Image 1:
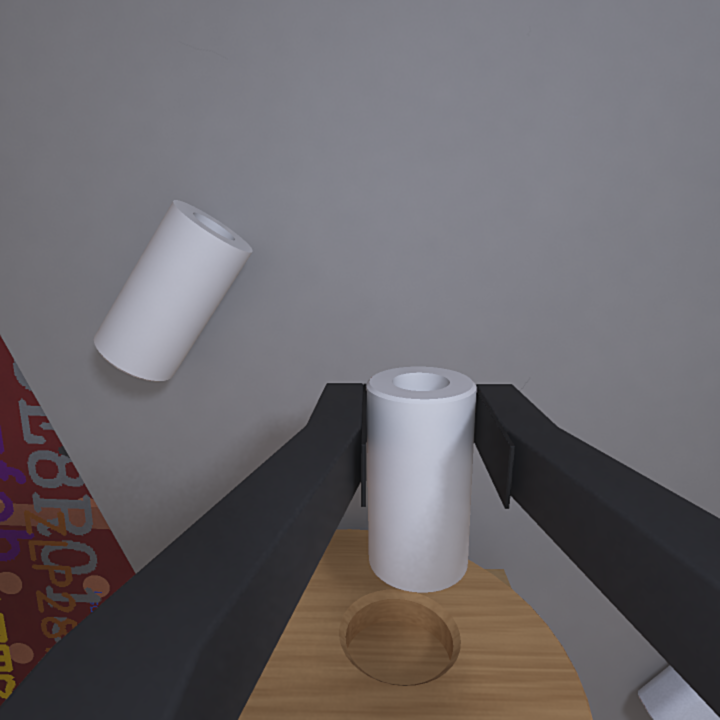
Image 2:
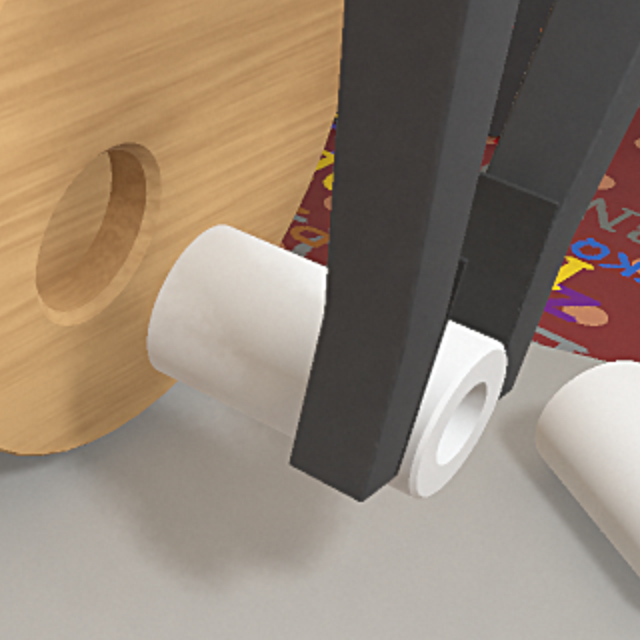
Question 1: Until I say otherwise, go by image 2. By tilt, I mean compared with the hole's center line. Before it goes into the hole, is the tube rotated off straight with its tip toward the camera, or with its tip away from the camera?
It's rotated with its tip toward the camera.

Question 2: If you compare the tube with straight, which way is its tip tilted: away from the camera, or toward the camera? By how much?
Toward the camera, 2 degrees

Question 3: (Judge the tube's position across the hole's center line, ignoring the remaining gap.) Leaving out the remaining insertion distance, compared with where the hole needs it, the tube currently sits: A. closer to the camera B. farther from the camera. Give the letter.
A

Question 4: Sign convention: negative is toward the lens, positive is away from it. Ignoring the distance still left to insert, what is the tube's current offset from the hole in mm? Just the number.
-3.2

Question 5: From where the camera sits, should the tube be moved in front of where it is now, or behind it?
behind

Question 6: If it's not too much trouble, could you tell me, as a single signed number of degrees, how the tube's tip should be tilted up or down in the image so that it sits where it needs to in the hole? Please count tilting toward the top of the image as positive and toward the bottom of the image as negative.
+2°

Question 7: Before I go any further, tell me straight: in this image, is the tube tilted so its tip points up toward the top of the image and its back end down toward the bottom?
No

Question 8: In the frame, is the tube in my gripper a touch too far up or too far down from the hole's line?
down
